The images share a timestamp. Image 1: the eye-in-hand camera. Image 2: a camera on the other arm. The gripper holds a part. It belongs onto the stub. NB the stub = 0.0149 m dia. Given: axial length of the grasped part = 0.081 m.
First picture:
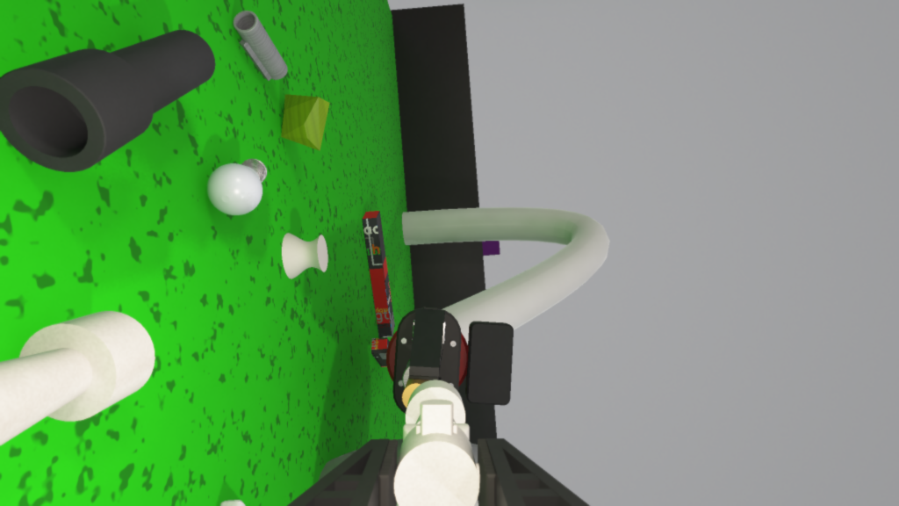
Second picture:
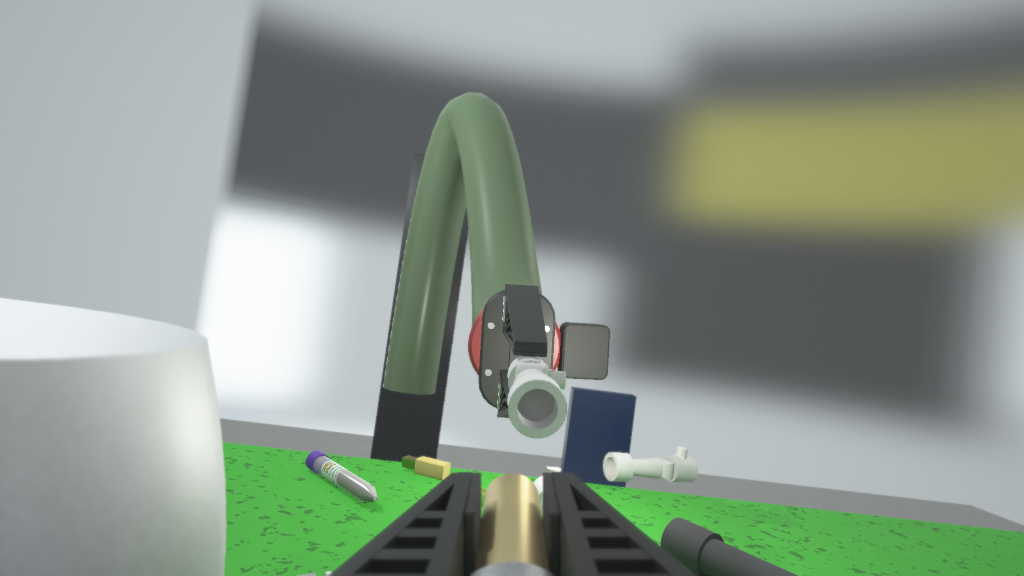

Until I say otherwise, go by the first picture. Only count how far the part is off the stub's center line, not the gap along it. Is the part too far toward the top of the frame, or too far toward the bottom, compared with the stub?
Too far toward the top

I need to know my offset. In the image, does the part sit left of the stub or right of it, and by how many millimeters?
Right of it, 11 mm
